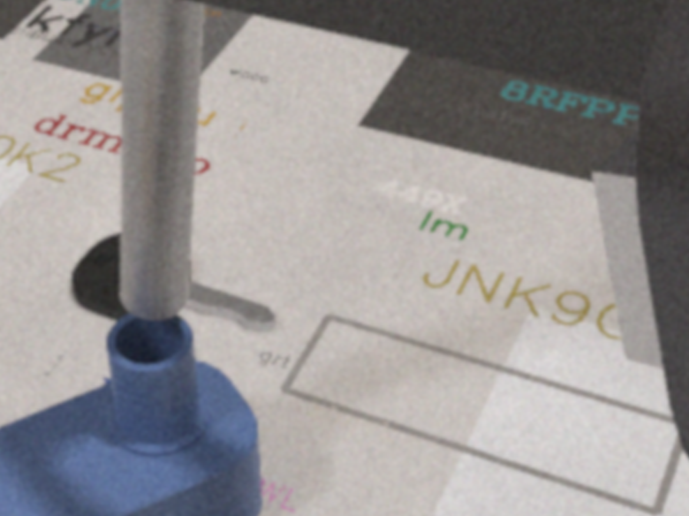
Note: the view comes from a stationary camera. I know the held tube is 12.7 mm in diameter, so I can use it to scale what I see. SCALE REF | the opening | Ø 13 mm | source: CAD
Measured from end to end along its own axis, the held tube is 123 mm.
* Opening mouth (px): (149, 339)
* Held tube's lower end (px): (154, 293)
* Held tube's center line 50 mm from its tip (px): (160, 90)
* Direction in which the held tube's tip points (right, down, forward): [-0.03, 0.71, 0.70]
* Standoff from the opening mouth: 6 mm
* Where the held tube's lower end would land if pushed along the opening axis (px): (157, 318)

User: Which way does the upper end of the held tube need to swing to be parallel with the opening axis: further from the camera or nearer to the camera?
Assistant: Further

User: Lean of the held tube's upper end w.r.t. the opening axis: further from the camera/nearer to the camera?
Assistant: Nearer

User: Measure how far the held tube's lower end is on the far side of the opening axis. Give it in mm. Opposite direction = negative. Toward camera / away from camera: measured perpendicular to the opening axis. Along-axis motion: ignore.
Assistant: 5

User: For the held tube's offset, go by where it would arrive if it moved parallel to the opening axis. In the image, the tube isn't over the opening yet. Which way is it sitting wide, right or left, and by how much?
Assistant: Right, 2 mm

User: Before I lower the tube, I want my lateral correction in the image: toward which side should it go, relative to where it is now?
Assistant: The left.
